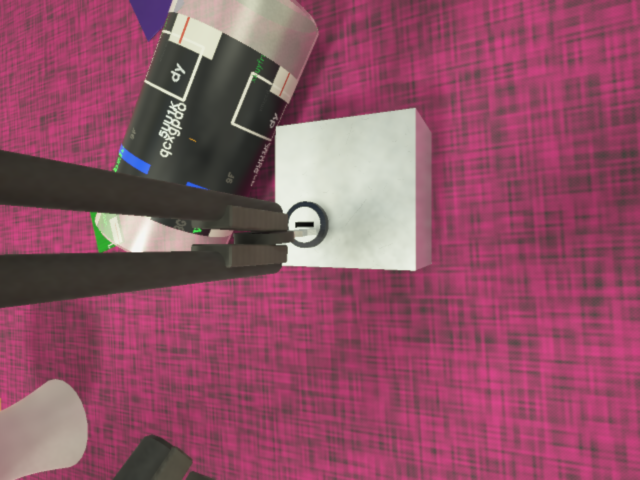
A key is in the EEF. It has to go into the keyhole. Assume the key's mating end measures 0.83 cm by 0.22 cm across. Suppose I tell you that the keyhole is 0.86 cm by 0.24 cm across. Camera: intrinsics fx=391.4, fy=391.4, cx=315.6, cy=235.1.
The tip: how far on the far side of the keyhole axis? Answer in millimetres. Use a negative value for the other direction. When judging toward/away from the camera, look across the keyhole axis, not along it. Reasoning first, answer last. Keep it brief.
Tip at [312, 231], keyhole at [304, 224]
Gap along the axis ≈ 1.2 mm
Pushed straight in, it lands at [314, 231]
Its miss has a component of 10.2 px closer to the camera
Scale that way ≈ 2.24 px/mm
Offset = 10.2 / 2.24 = 4.6 mm
Final answer: -4.6
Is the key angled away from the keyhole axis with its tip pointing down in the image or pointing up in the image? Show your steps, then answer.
Tip at [312, 231]
30 mm back along its center line: [273, 236]
If it were straight, that would be at [273, 230]
The difference has a component of 6.2 px down in the image
At about 3.06 px/mm, that's 6.2 / 3.06 = 2.0 mm
Its back end leans asin(2.0 / 30) = 4° that way, so its tip points up in the image
Final answer: Up
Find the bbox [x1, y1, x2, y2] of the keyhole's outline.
[294, 221, 313, 227]
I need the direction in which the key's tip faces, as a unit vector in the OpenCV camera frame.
[0.42, -0.06, 0.90]
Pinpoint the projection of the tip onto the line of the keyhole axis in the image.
[302, 224]
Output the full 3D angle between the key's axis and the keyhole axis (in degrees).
4
